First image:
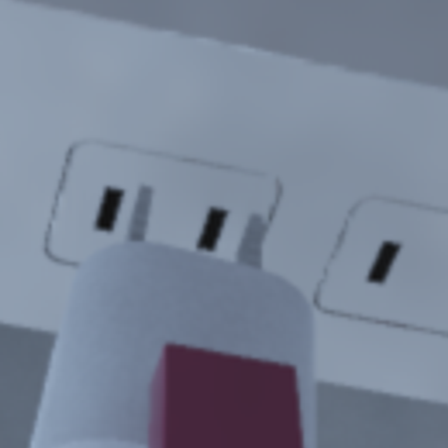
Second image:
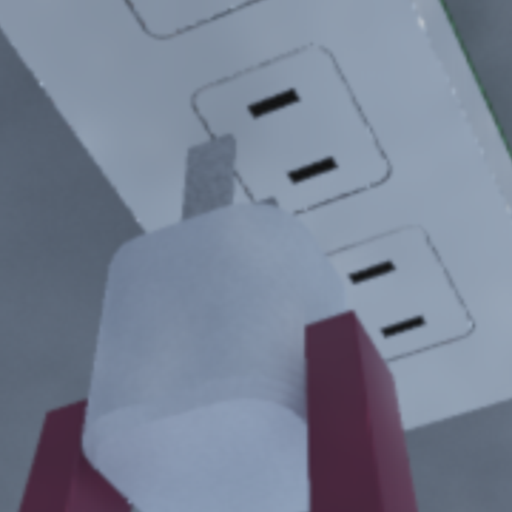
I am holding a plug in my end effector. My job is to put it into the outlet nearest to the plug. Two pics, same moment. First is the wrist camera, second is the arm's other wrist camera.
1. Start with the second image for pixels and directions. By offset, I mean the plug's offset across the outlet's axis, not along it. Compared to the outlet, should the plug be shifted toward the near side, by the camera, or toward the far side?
Toward the near side, 1 mm.
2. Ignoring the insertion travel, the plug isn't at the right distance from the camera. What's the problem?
It's too far from the camera.
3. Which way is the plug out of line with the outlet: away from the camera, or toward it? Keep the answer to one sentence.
It is out of line away from the camera.
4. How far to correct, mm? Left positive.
-8 mm
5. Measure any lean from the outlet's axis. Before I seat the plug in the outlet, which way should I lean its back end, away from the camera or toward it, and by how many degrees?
Toward the camera, by 5 degrees.
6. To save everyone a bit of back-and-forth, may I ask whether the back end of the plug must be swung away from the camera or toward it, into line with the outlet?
Toward
